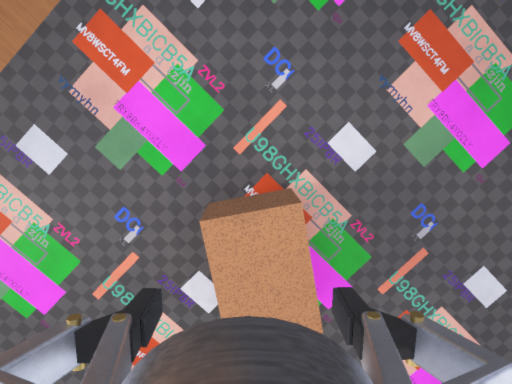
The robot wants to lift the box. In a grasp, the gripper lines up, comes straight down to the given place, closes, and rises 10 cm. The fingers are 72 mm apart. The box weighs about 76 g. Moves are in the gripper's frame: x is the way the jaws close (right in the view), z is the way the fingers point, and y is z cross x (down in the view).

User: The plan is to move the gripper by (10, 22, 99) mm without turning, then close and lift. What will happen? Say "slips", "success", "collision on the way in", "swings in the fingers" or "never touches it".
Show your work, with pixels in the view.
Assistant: Open fingertips: (211, 260) and (311, 260)
Their height above the table: 23 mm
Way in: clear.
The fingers overlap it by 30 mm from their tips.
Width at the pads: 66 mm
Once gripped, the pads press on it about 10° from head-on.
Weight: about 76 g
Center of mass: (261, 263), 1 mm horizontally from the middle of where it's gripped
The pads can hold that.
Answer: success

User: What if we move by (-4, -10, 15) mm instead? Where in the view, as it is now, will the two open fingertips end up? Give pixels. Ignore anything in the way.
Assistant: (161, 263) and (316, 262)

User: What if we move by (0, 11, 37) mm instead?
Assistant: (180, 285) and (314, 284)

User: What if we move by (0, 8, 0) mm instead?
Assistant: (163, 317) and (331, 316)
